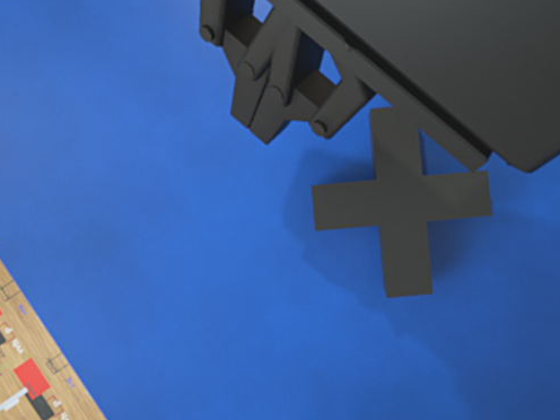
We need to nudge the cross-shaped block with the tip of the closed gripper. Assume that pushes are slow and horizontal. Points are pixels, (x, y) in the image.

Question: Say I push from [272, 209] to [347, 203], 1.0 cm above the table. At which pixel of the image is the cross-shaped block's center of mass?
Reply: [399, 199]

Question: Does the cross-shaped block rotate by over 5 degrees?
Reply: No
